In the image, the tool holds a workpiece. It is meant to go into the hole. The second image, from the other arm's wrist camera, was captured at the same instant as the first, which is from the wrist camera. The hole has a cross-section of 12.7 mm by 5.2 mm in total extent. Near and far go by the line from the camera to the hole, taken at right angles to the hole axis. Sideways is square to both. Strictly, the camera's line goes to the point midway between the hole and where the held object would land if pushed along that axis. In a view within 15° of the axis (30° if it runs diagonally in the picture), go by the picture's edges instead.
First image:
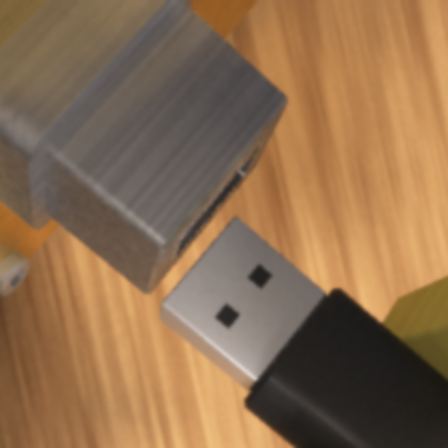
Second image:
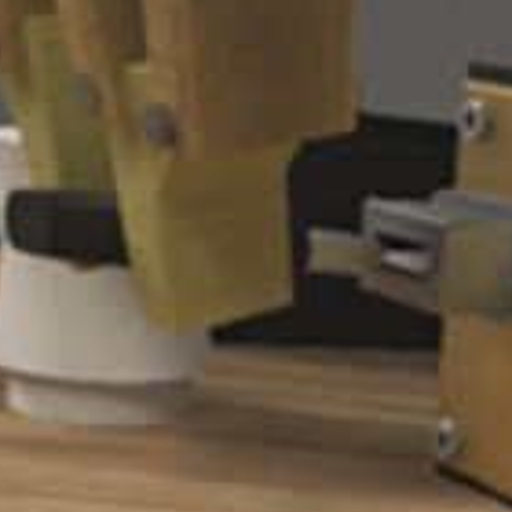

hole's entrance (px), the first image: [215, 203]
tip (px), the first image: [195, 267]
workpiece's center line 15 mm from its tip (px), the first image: [310, 363]
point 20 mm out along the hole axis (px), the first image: [364, 333]
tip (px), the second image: [361, 254]
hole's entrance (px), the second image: [400, 256]
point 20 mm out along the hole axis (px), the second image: [269, 254]
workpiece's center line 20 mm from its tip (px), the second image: [227, 241]
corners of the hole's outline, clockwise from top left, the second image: [376, 229], [428, 245], [425, 283], [373, 266]
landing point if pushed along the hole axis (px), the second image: [375, 254]
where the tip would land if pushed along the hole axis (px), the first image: [177, 251]
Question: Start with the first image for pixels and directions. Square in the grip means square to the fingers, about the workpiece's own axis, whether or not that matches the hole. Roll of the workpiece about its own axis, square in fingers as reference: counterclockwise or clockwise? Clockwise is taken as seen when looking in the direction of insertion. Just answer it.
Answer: counterclockwise
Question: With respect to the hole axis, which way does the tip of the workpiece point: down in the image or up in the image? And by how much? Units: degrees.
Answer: 0°
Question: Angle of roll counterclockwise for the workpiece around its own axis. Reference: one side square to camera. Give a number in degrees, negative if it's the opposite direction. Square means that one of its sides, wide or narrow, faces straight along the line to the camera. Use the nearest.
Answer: -21
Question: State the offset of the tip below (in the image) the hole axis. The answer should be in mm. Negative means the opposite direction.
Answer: 6
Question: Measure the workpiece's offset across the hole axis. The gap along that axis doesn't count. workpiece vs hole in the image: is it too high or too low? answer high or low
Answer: low
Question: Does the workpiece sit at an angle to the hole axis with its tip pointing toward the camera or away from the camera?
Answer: away
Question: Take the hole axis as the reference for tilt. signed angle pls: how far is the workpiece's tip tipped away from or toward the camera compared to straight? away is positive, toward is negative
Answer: +4°
